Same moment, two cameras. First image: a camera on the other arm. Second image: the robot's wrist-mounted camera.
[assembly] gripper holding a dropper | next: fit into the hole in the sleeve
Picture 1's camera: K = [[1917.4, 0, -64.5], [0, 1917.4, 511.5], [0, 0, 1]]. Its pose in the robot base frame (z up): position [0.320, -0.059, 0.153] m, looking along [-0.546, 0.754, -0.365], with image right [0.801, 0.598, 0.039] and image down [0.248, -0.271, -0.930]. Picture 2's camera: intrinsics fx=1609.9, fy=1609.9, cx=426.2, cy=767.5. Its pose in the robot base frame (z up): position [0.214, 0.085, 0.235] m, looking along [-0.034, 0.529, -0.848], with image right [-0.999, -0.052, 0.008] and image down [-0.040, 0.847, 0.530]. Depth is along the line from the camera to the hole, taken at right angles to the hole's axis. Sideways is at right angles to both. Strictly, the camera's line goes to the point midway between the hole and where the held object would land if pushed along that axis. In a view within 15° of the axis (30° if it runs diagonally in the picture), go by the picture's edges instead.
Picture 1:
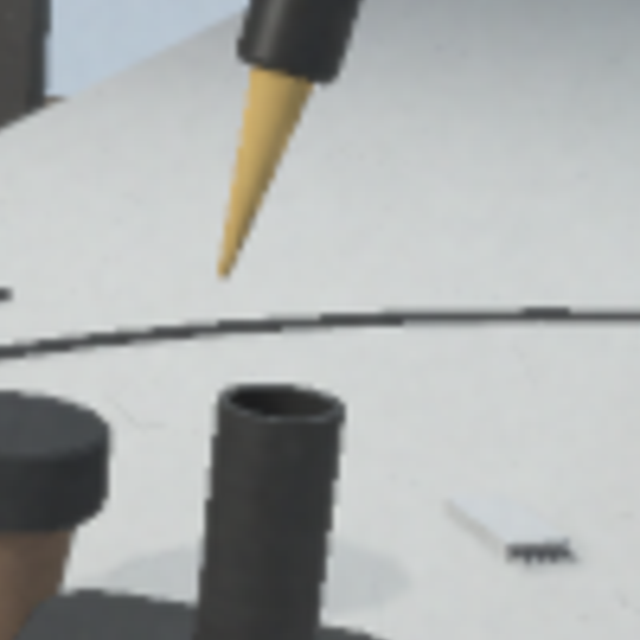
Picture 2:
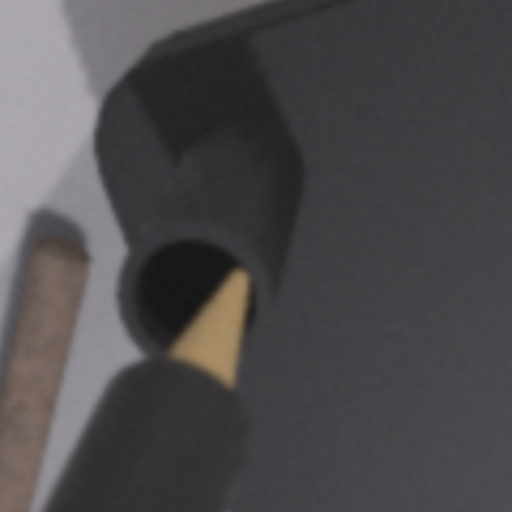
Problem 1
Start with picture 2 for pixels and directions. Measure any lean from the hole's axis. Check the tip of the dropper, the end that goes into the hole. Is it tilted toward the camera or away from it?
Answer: Toward the camera

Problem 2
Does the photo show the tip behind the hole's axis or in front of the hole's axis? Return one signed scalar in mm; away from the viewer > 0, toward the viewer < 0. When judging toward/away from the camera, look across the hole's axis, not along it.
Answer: -7.7

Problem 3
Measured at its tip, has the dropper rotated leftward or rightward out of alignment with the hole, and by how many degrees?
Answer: Rightward, 2°

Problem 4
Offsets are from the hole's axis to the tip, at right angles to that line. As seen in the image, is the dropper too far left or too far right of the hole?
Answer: Too far right
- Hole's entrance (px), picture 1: (281, 402)
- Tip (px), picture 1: (222, 277)
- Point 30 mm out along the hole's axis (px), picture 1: (311, 130)
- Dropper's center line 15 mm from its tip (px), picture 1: (264, 140)
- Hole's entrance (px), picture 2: (194, 301)
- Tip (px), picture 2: (240, 278)
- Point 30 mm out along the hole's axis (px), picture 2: (149, 415)
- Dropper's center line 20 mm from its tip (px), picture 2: (184, 405)
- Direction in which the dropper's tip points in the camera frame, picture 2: [0.12, -0.68, 0.72]
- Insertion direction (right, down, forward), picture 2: [-0.01, -0.53, 0.85]
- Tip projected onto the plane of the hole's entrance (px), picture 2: (254, 235)
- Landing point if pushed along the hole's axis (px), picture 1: (210, 404)

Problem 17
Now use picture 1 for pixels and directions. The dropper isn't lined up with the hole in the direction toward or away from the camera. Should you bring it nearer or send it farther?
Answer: Farther

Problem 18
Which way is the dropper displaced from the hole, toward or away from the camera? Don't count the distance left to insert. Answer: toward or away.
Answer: toward
